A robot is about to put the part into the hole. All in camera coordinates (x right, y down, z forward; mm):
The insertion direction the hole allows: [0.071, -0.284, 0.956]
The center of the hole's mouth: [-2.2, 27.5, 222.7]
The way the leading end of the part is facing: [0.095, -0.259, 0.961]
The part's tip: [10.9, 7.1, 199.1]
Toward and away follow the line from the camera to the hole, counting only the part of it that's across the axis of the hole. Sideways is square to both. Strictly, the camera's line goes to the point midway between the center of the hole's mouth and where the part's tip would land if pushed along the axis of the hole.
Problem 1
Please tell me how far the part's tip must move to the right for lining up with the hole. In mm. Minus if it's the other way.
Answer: -11
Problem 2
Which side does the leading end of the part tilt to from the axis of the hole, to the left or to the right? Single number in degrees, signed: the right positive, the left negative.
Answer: 2
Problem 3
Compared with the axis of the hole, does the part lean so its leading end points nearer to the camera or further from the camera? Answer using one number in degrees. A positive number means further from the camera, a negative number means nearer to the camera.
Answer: 1
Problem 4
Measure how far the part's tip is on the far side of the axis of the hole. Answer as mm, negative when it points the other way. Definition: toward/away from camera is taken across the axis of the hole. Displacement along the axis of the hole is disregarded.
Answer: -28
